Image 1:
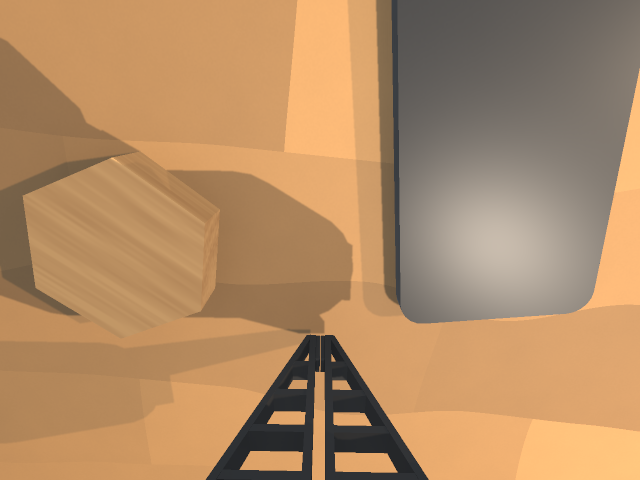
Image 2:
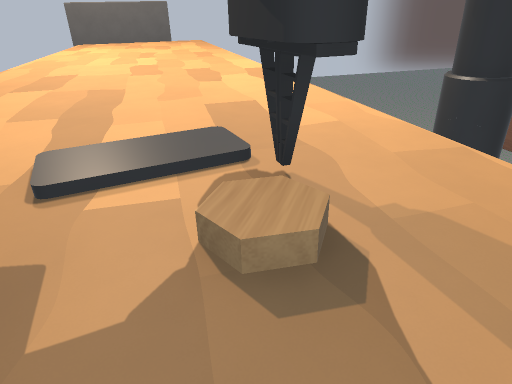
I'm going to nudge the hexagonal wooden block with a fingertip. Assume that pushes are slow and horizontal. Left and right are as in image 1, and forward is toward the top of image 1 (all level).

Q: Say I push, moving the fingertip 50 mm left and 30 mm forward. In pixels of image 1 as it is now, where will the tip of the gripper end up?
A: (181, 269)

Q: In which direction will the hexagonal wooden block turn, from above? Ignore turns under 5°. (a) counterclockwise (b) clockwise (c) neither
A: c

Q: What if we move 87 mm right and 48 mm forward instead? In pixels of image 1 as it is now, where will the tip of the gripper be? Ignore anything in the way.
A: (576, 223)

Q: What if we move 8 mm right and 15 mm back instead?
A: (341, 373)
